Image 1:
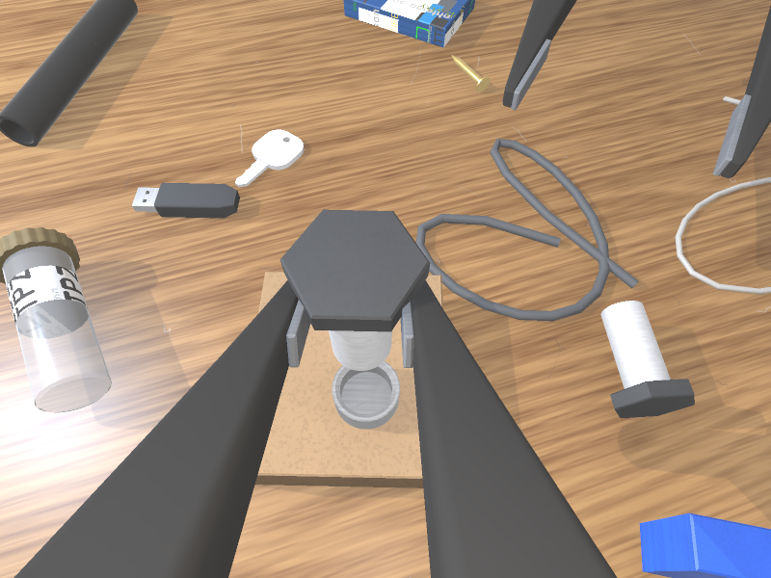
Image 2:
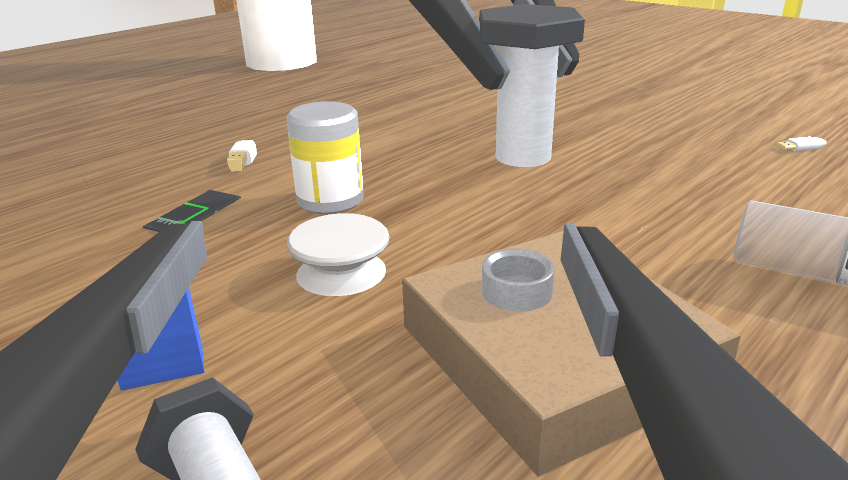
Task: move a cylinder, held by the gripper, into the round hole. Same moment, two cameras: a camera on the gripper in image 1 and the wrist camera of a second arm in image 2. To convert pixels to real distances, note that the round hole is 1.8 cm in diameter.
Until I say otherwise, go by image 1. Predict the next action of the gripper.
It's lined up and straight, so push it straight in.
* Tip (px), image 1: (361, 342)
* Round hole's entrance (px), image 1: (366, 387)
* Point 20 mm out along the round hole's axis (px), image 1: (364, 365)
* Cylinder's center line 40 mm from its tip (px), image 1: (355, 263)
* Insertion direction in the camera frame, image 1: [-0.01, 0.50, 0.86]
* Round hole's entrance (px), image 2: (518, 265)
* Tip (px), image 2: (523, 156)
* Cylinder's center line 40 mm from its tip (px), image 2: (529, 17)
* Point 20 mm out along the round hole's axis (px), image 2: (520, 209)
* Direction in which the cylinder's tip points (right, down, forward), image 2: [0.03, 0.88, 0.48]
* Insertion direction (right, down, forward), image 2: [0.03, 0.88, 0.48]
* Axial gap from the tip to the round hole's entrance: 37.6 mm
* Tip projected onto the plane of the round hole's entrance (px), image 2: (518, 265)
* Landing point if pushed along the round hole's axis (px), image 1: (365, 387)
